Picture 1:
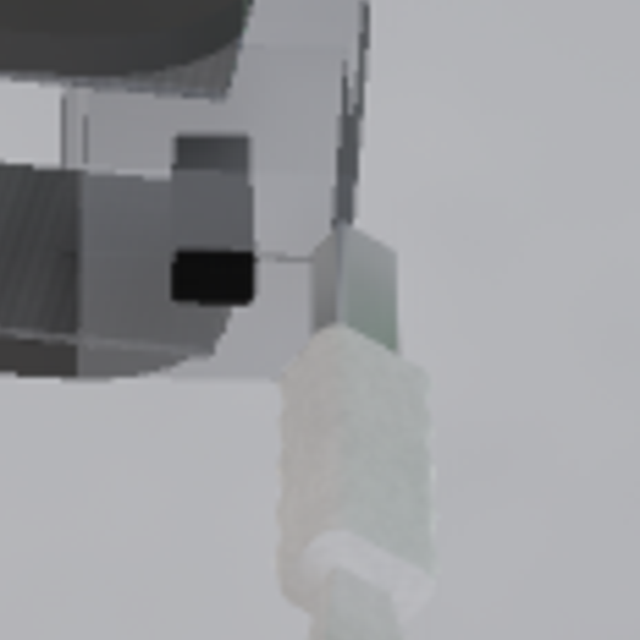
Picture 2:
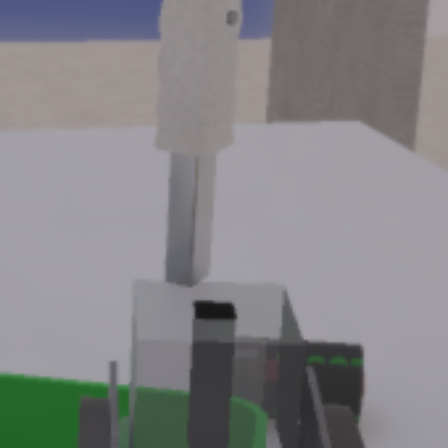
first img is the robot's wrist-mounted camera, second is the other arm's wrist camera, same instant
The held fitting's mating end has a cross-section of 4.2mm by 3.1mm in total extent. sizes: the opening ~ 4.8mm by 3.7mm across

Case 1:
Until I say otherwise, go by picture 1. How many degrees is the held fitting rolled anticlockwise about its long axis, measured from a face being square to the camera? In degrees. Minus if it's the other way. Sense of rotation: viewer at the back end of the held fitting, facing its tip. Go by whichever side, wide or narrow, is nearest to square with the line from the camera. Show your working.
Across its tip, its midline runs from [324, 235] to [384, 270]
Square to the camera, that would run from [318, 253] to [390, 252]
So it's rolled about 35° clockwise
Answer: -35

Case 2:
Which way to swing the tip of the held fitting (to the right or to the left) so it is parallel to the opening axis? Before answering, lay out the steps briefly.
Tip at [354, 253]
30 mm back along its center line: [356, 562]
If it were straight, that would be at [383, 563]
The difference has a component of 27.2 px to the left
At about 19.6 px/mm, that's 27.2 / 19.6 = 1.4 mm
Its back end leans asin(1.4 / 30) = 3° that way, so its tip points to the right
Answer: left

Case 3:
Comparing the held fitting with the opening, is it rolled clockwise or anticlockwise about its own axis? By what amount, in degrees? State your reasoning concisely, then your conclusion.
Across its tip, its midline runs from [324, 235] to [384, 270]
Matched to the opening, that would run from [318, 251] to [390, 254]
So it's rolled about 31° clockwise
Answer: clockwise, 31 degrees

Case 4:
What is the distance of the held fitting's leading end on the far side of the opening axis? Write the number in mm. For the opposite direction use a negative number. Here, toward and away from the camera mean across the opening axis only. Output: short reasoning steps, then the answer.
Picture 1: tip at [354, 253], opening at [214, 277]
Picture 2: tip at [187, 278], opening at [214, 310]
Let g be the gap along the axis, d the offset away from picture 1's camera, and s the offset to the right in picture 1
s ≈ 8.3 mm
In picture 1 it looks -1.2 mm out along the axis: 0.54 g + 0.84 d - 0.03 s = -1.2
In picture 2 it looks 3.0 mm out along the axis: 0.94 g + 0.07 d + 0.34 s = 3.0
Solving: g = 0.3 mm, d = -1.3 mm
Answer: -1.3

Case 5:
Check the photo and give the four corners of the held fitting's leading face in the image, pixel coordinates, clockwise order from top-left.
[340, 217], [399, 251], [369, 288], [309, 254]

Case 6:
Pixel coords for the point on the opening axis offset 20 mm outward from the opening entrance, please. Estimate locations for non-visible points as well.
[219, 475]

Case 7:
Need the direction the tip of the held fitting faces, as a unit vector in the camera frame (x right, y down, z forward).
[0.08, -0.58, 0.81]

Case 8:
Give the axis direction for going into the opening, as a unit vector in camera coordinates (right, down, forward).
[0.04, -0.58, 0.81]

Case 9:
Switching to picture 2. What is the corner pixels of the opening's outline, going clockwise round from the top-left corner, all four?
[193, 300], [232, 302], [236, 320], [196, 318]

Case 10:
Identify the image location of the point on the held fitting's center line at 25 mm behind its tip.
[200, 30]

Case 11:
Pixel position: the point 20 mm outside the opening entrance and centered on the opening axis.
[226, 102]

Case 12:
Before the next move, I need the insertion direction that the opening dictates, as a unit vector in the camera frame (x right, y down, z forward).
[-0.02, 0.96, 0.29]

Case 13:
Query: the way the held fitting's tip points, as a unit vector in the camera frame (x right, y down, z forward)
[-0.02, 0.94, 0.34]

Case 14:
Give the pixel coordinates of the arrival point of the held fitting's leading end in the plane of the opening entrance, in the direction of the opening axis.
[186, 280]

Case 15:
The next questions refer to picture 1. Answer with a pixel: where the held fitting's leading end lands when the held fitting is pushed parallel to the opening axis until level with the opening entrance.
[354, 250]

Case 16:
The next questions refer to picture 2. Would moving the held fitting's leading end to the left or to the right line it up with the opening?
right

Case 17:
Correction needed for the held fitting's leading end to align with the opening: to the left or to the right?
right

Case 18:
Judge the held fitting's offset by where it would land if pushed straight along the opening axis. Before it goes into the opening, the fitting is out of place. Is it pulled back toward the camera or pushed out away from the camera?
Pushed out
